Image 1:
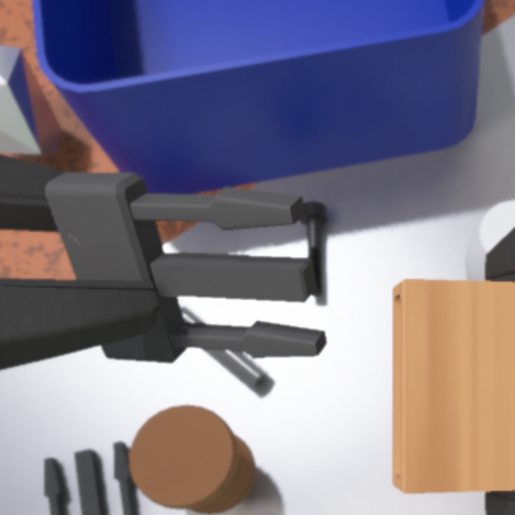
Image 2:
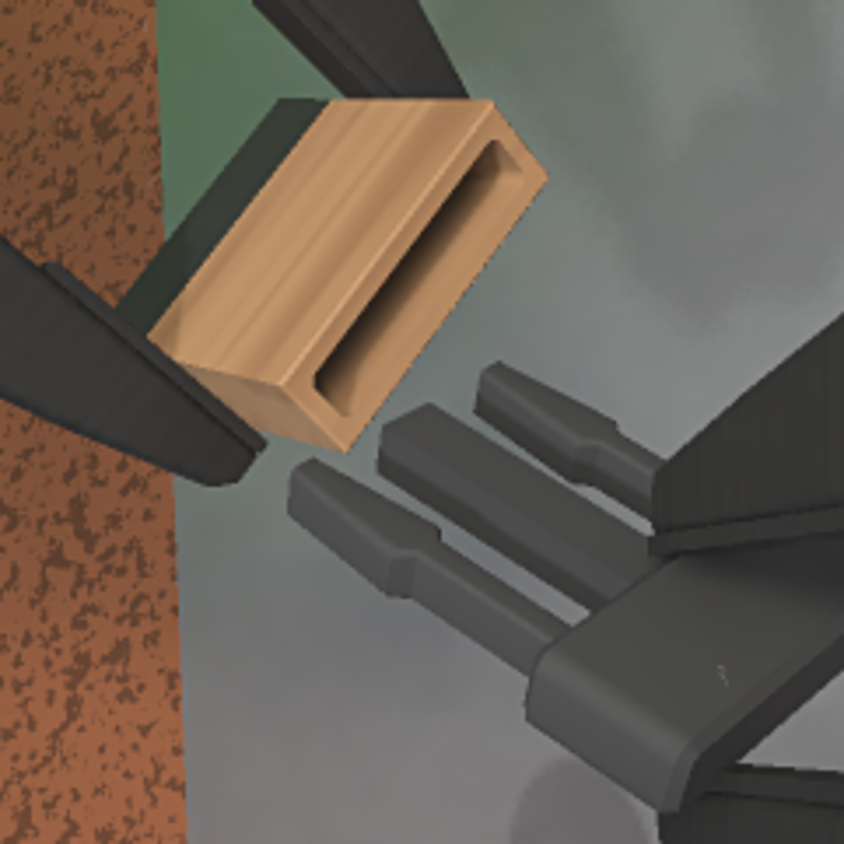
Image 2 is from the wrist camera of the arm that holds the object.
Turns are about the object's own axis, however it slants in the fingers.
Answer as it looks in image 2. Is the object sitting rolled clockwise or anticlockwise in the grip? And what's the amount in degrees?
30° anticlockwise

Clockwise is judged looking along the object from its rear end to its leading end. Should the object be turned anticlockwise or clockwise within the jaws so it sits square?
clockwise
